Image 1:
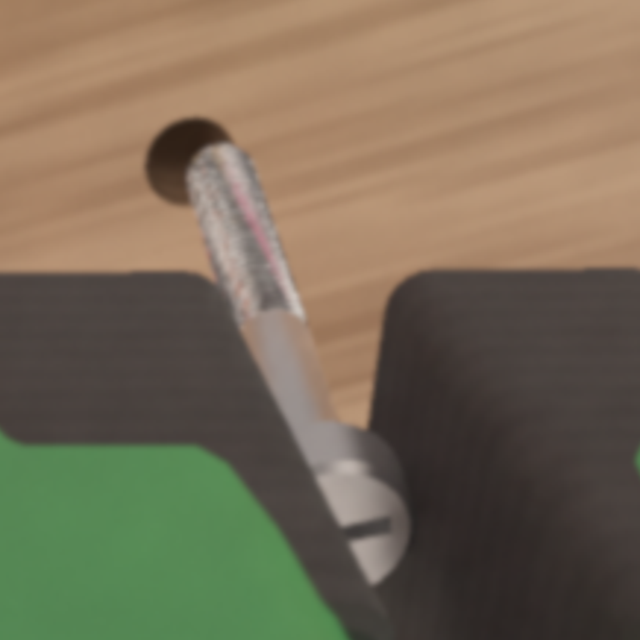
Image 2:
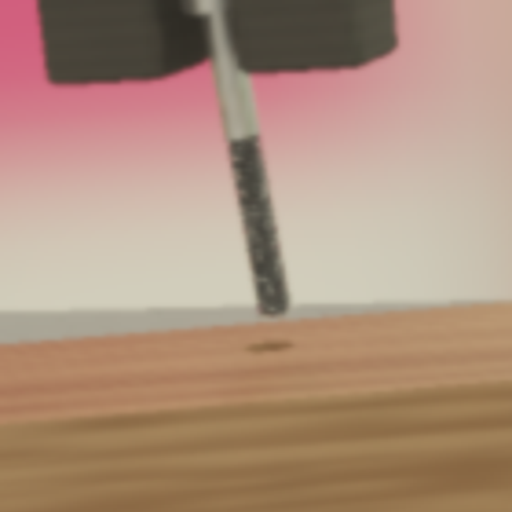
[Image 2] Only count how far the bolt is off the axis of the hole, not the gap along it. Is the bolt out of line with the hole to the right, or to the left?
right
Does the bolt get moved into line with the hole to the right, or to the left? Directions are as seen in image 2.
left
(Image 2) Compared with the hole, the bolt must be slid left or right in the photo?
Left
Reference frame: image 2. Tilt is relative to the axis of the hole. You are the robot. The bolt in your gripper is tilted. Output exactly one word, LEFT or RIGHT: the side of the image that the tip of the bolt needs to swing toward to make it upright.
LEFT
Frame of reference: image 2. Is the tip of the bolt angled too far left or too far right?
Too far right
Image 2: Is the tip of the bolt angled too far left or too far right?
Too far right
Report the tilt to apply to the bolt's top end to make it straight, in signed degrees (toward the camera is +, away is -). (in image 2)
-7°
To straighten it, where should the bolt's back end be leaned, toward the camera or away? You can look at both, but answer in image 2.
It should be leaned away from the camera.
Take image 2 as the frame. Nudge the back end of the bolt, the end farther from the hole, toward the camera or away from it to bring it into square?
Away from it
